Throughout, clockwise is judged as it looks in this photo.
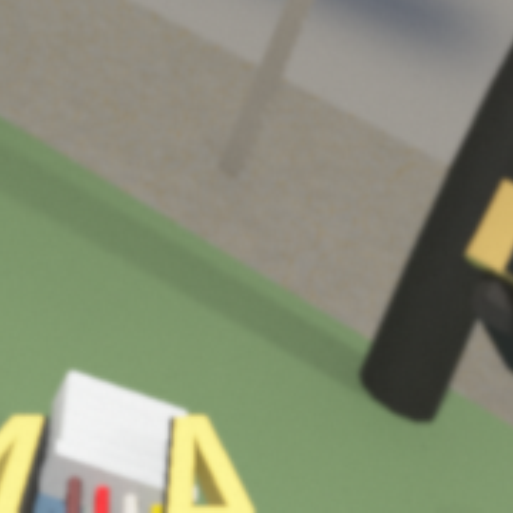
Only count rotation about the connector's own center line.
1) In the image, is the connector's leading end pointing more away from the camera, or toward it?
away
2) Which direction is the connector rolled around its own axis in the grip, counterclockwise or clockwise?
clockwise
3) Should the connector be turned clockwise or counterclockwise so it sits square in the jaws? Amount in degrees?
26.0° counterclockwise
